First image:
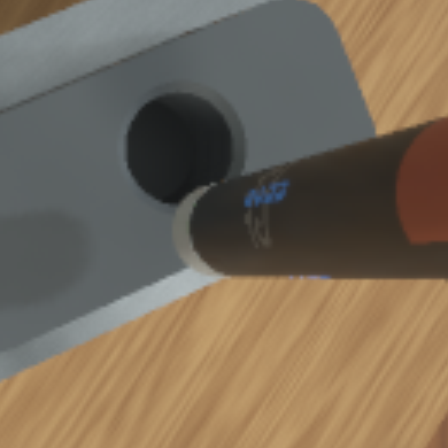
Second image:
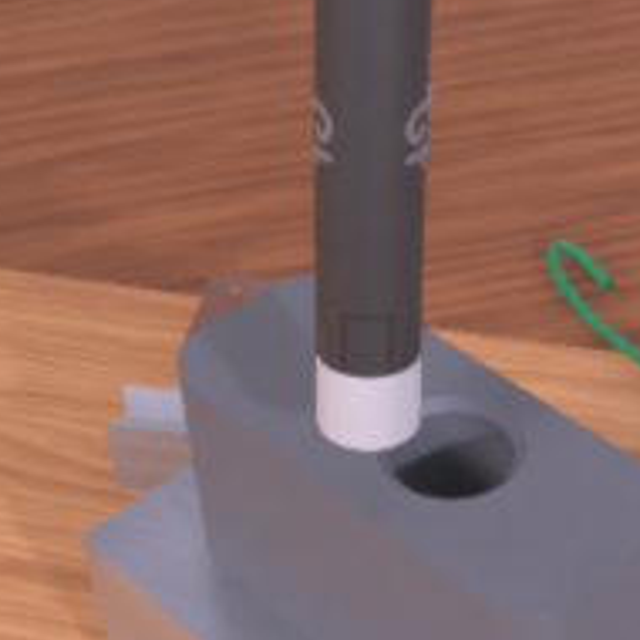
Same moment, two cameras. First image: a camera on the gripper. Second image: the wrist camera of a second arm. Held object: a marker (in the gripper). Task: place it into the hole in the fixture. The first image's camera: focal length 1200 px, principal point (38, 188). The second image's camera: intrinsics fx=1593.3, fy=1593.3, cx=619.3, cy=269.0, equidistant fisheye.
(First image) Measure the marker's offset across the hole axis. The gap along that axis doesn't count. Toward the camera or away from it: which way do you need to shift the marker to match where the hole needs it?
Toward

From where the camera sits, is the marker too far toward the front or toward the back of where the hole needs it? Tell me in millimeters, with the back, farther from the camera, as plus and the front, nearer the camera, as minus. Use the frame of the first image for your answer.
+2 mm

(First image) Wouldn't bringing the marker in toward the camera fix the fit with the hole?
Yes

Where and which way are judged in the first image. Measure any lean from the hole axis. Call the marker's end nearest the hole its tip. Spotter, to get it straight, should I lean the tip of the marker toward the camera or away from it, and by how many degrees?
Toward the camera, 5.5°

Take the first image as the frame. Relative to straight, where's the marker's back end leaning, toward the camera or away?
It's leaning toward the camera.

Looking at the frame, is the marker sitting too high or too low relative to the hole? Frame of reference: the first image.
Too low

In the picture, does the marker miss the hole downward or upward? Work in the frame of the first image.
It misses downward in the picture.

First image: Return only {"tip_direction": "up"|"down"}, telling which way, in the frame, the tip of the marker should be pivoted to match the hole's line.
{"tip_direction": "up"}

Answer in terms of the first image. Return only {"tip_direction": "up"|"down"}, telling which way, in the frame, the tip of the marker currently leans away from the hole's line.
{"tip_direction": "down"}

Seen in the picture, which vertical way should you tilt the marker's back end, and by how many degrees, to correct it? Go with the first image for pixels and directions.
Down, 4.4°
